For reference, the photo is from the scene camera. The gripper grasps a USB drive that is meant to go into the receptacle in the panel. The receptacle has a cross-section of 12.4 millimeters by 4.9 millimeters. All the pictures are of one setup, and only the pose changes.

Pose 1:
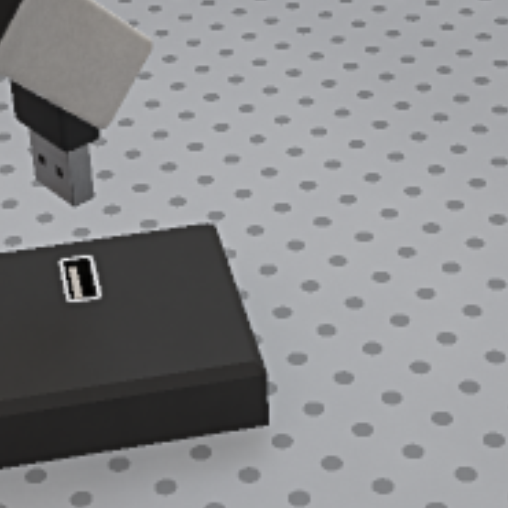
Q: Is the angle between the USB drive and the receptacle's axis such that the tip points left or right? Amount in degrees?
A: left, 0.7 deg
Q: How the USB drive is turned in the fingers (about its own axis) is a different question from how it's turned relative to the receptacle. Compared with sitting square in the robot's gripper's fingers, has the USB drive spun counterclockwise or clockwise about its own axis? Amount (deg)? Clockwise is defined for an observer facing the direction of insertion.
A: 0.0 deg
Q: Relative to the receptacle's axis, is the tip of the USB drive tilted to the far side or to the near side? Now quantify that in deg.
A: far side, 0.3 deg
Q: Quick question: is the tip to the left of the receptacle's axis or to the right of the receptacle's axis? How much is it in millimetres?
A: left, 0.6 mm
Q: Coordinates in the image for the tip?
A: [64, 189]
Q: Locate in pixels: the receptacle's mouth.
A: [80, 278]
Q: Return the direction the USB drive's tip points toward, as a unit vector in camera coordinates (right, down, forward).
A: [0.03, 0.73, 0.68]

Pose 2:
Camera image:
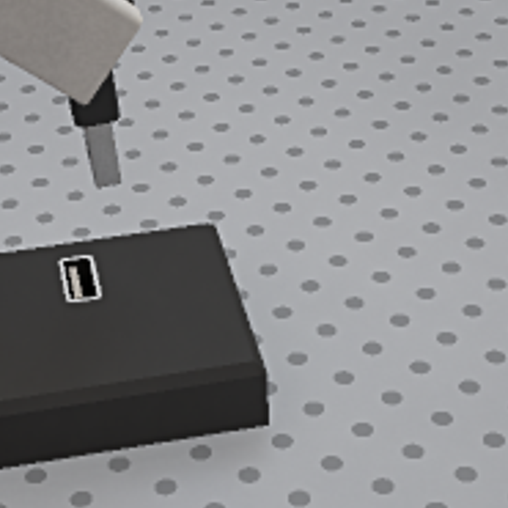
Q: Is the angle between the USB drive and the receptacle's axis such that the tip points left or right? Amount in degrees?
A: right, 3.7 deg
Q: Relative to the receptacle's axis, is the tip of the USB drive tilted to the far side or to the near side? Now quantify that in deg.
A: near side, 4.8 deg
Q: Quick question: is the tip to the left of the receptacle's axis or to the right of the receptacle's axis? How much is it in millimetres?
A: right, 6.7 mm
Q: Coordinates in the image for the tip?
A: [105, 170]
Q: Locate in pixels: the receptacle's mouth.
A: [80, 278]
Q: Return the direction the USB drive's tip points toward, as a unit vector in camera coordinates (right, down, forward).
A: [0.11, 0.78, 0.62]

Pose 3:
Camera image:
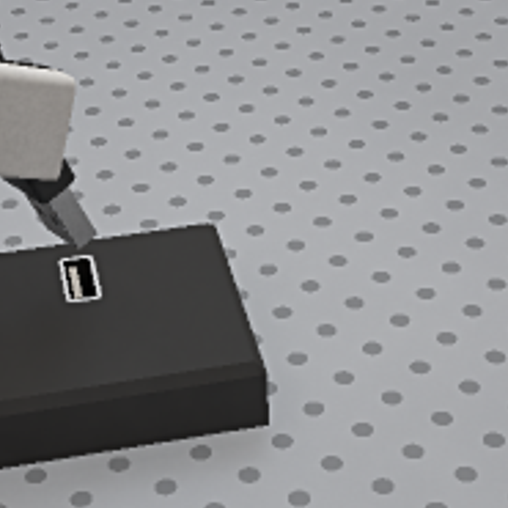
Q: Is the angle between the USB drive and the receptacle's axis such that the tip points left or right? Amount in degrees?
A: right, 20.9 deg
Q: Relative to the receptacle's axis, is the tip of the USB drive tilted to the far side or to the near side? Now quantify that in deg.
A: far side, 0.6 deg
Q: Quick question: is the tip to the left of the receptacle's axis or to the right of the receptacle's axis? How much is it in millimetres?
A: left, 0.3 mm
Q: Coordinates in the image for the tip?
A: [72, 231]
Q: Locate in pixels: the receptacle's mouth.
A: [80, 278]
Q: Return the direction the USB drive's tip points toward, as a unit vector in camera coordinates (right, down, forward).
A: [0.39, 0.63, 0.67]
